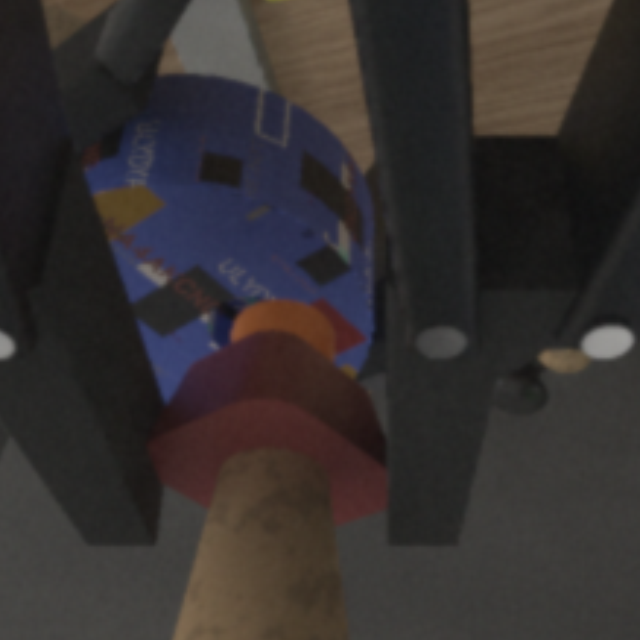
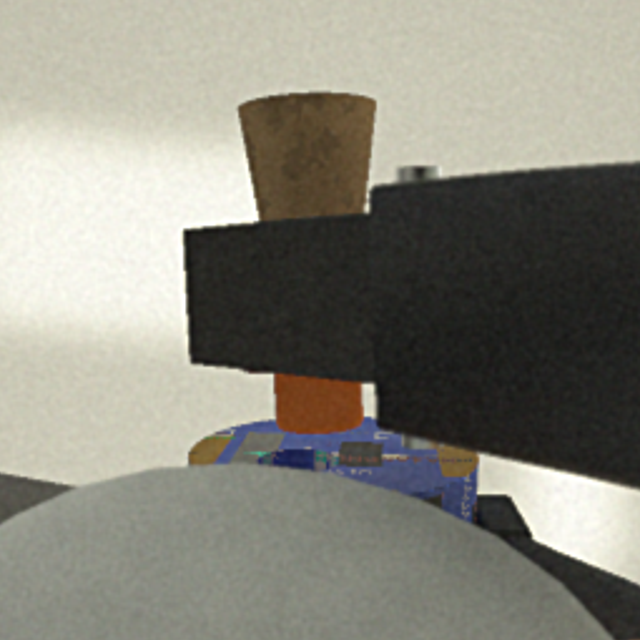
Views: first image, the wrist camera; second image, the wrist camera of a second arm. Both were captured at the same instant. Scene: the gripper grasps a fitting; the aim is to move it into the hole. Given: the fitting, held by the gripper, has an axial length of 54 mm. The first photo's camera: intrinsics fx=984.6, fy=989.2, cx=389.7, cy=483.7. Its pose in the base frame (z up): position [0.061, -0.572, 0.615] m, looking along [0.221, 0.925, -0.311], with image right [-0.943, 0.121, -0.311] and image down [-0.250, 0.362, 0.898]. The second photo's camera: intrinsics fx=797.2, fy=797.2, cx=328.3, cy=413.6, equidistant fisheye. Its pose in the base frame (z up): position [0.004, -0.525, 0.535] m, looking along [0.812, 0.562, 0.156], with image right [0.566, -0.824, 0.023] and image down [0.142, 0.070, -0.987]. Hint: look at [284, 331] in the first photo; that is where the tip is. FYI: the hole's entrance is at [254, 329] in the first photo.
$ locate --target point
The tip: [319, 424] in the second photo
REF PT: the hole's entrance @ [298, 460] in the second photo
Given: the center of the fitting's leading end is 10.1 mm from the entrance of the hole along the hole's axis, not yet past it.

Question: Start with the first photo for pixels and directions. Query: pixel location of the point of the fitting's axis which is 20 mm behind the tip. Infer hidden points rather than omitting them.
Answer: [276, 445]

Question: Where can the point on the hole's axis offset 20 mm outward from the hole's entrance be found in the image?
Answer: [244, 429]

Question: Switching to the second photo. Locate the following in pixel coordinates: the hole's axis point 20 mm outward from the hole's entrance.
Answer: [297, 355]

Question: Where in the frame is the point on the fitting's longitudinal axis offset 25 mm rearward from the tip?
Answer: [313, 277]

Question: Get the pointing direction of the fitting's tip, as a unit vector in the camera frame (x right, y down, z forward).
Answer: [0.04, 0.98, 0.21]

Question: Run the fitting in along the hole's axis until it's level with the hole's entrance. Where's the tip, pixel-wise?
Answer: [319, 480]

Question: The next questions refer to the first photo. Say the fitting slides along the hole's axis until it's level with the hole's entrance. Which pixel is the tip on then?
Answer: [288, 281]

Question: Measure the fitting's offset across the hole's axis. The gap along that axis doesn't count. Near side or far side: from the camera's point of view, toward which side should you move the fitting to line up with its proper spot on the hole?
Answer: Far side

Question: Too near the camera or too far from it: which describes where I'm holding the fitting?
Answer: Too near the camera.

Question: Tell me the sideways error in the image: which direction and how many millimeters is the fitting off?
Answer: Right, 4.6 mm

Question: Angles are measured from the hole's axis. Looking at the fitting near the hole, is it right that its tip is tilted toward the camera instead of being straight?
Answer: Yes

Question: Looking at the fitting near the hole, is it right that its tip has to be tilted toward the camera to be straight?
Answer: No

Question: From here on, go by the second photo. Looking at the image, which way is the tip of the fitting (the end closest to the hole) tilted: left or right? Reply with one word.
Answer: right

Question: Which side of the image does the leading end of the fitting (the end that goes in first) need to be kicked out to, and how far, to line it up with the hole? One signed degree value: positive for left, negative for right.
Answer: 2°

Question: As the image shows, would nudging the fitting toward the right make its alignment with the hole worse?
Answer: Yes

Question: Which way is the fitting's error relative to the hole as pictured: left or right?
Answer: Right
